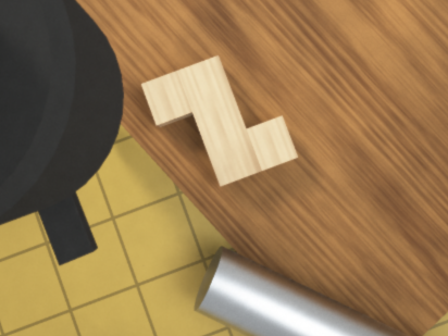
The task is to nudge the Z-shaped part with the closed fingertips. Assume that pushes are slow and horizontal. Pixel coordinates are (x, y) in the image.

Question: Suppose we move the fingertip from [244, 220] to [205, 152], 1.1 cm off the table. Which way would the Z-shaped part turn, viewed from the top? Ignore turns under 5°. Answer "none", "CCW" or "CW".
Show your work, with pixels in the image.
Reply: In the image, it goes mostly up.
The center of mass is at [218, 121].
The push's line passes left of the center of mass.
Pushing up, left of the center of mass, turns it clockwise.
Answer: CW
